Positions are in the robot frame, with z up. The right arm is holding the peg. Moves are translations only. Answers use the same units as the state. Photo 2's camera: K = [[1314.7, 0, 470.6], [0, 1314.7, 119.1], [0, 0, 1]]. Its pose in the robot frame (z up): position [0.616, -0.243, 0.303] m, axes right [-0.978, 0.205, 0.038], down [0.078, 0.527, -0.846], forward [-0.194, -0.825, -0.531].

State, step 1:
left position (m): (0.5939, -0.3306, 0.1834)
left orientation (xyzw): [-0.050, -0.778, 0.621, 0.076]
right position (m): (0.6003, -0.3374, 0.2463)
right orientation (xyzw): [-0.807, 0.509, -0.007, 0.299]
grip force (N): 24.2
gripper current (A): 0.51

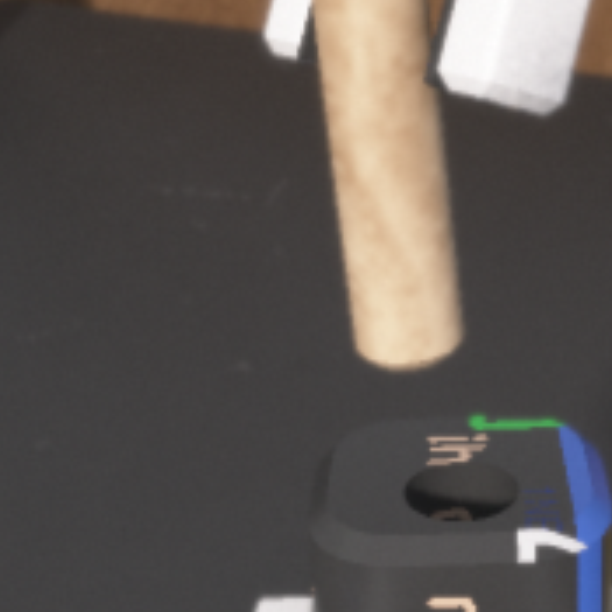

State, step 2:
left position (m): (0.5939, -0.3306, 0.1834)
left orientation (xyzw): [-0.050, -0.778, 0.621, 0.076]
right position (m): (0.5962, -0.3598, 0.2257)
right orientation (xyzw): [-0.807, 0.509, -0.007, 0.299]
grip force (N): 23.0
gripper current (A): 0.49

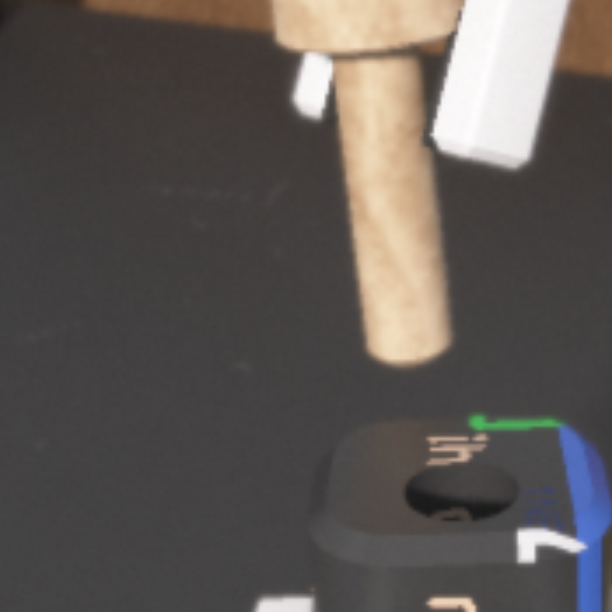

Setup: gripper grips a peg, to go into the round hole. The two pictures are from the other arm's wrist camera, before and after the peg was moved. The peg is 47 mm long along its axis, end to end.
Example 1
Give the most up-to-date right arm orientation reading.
[-0.807, 0.509, -0.007, 0.299]
